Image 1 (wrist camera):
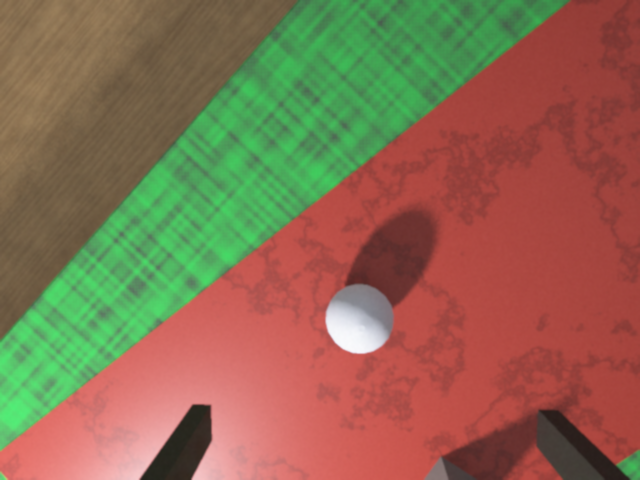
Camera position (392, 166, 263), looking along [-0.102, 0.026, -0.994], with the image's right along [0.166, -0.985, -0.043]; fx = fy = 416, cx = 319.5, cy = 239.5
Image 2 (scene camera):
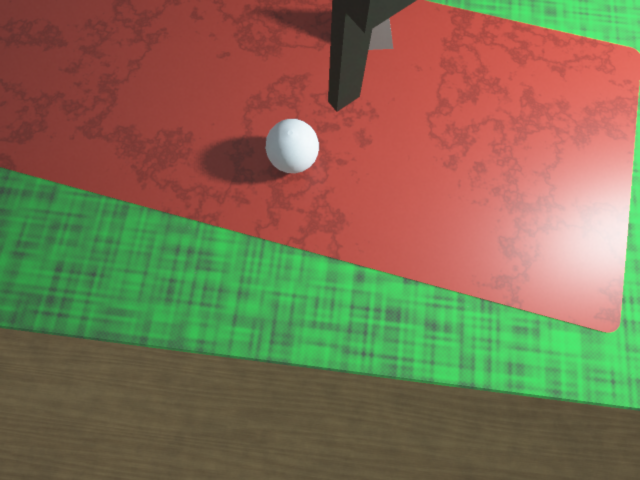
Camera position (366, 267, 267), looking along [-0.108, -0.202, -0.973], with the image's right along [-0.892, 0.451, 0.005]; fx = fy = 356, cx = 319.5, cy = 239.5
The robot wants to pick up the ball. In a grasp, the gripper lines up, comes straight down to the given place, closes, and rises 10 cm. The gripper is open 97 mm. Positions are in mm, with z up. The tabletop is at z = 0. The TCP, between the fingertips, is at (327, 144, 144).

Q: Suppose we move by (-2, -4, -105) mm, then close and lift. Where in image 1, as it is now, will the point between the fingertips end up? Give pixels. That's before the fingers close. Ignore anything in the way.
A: (362, 326)

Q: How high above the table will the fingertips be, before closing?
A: 39 mm

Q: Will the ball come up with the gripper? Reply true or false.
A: false

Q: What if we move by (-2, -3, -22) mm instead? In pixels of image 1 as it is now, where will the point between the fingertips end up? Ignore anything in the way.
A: (373, 397)

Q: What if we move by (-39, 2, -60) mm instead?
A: (342, 433)

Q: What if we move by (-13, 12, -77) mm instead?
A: (330, 359)

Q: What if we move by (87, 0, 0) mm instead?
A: (427, 132)
